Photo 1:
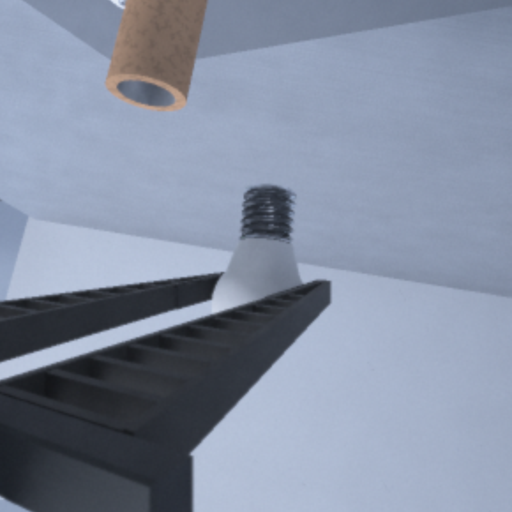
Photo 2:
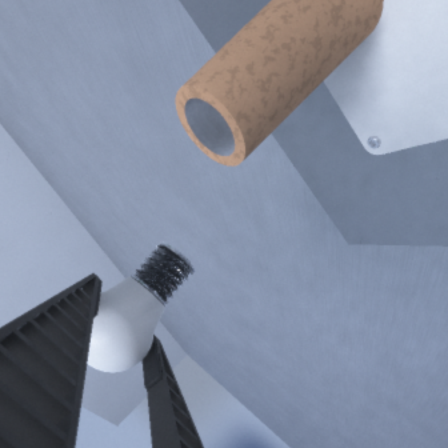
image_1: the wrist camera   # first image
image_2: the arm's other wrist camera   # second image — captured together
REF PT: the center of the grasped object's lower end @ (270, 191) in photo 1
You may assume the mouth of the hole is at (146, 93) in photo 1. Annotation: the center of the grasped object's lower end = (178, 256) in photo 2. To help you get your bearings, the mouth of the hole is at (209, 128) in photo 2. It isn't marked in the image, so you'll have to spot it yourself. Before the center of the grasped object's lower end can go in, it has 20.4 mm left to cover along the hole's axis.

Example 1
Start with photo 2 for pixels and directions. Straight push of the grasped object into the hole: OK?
Not yet. Tilt the grasped object's back end 4.3 degrees up in the image, pivoting on its leading end. Shift the grasped object 20.4 mm up in the image and 38.3 mm towards the camera. Then guide it straight in.
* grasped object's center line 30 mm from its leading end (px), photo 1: (261, 287)
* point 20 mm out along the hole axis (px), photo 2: (155, 181)
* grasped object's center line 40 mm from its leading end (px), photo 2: (104, 341)
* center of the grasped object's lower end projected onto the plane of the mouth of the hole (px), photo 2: (217, 216)
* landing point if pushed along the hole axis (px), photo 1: (279, 131)
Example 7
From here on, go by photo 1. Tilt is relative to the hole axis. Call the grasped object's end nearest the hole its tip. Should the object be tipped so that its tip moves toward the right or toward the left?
Its tip should move toward the right.
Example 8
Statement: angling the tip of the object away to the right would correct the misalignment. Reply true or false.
true
